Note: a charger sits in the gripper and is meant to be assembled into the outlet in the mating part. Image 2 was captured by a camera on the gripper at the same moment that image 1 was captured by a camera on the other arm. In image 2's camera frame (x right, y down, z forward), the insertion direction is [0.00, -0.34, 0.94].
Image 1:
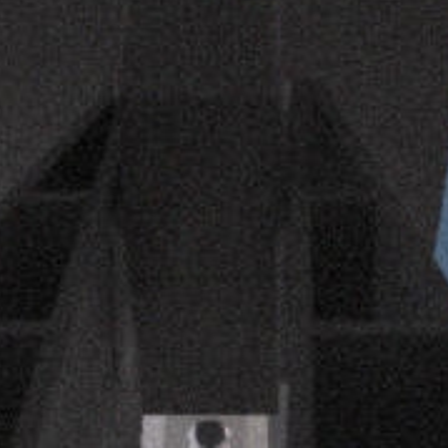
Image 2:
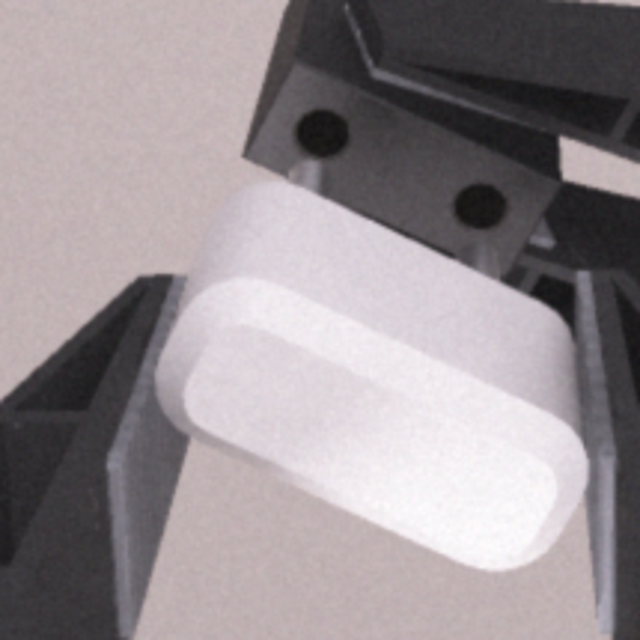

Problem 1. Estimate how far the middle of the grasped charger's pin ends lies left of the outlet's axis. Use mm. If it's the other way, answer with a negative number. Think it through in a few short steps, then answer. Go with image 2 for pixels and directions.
Leading end at (394, 219), outlet at (402, 172)
Gap along the axis ≈ 12.5 mm
Pushed straight in, it lands at (400, 163)
Its miss has a component of 2.2 px left
Scale that way ≈ 9.3 px/mm
Offset = 2.2 / 9.3 = 0.2 mm
So: +0.2
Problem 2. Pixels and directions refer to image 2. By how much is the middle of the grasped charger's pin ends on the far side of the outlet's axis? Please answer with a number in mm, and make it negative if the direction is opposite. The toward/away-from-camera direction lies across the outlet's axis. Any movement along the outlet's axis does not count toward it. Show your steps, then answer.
Image 2: leading end at (394, 219), outlet at (402, 172)
Image 1: leading end at (213, 356), outlet at (218, 285)
Let g be the gap along the axis, d the offset away from image 2's camera, and s the offset to the right in image 2
s ≈ -0.2 mm
In image 2 it looks 4.7 mm out along the axis: 0.46 g + 0.89 d = 4.7
In image 1 it looks 7.5 mm out along the axis: 0.64 g + 0.33 d + 0.69 s = 7.5
Solving: g = 12.6 mm, d = -1.2 mm
So: -1.2
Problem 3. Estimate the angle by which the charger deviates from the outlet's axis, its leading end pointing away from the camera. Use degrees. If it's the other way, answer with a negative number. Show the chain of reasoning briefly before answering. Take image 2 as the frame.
If it were straight, the charger would be seen about 29° from end-on
It's seen about 23° from end-on
Its back end leans 29 - 23 = 6° towards the camera, so its leading end points away from the camera
So: +6
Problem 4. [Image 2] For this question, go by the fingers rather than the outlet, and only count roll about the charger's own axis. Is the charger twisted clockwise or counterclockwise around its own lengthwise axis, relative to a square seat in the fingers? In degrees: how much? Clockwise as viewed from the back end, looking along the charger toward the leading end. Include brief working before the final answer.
Across its leading end, its midline runs from (291, 169) to (495, 267)
Square in the fingers, that would run from (279, 220) to (509, 217)
So it's rolled about 28° clockwise
So: 28 degrees clockwise
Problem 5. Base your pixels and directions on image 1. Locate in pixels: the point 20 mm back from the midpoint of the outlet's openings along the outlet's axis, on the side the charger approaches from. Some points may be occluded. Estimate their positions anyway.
(223, 404)
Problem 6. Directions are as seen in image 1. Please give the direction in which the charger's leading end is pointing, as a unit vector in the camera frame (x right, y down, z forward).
[0.09, -0.81, -0.59]
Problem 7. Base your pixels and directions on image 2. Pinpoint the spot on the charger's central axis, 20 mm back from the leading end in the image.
(385, 307)
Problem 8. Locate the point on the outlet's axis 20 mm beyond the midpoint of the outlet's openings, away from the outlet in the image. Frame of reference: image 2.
(391, 266)
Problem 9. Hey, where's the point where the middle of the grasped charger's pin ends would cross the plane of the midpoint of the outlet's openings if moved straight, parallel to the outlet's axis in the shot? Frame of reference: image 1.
(209, 280)
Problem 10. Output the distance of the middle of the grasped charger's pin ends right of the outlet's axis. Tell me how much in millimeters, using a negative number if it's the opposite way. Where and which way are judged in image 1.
-0.9
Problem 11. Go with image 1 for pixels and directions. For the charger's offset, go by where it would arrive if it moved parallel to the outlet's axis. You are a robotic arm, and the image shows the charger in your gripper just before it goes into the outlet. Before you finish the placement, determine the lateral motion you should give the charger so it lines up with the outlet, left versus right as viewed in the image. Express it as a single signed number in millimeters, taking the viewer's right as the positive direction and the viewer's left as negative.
+0.9 mm
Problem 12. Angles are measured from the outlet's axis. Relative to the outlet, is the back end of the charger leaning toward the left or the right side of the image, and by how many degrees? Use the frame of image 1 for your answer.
Toward the left side, 5 degrees
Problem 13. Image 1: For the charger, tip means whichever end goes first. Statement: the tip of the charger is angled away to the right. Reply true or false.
true
